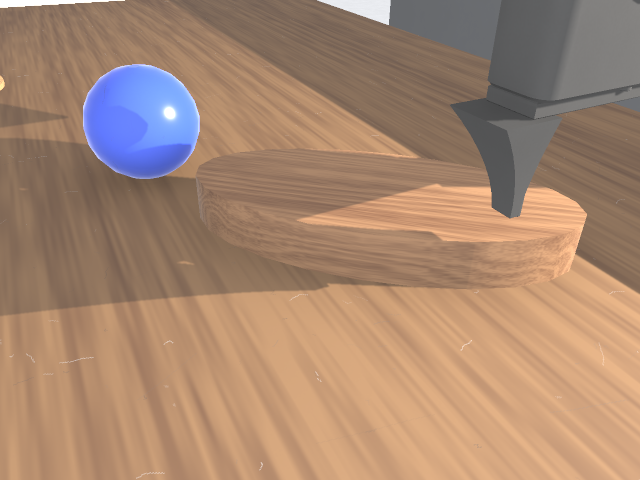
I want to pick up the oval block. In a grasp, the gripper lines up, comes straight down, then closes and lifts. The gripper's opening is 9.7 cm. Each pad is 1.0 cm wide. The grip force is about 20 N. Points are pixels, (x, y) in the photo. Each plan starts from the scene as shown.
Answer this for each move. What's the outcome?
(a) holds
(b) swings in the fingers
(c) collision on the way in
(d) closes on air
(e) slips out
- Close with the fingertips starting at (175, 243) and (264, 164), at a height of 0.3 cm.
e
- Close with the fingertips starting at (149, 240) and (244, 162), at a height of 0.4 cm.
e
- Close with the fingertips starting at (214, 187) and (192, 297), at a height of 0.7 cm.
c
